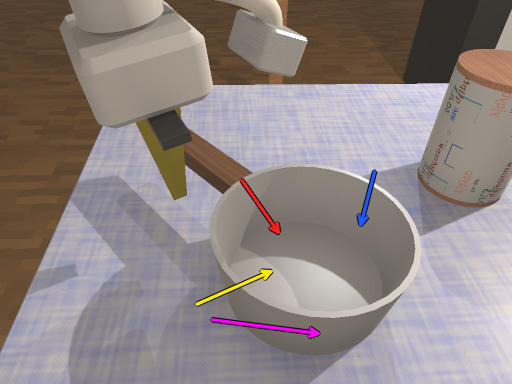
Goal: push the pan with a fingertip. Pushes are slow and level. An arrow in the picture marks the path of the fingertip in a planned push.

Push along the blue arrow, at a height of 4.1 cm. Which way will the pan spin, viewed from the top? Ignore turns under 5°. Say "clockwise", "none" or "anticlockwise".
clockwise
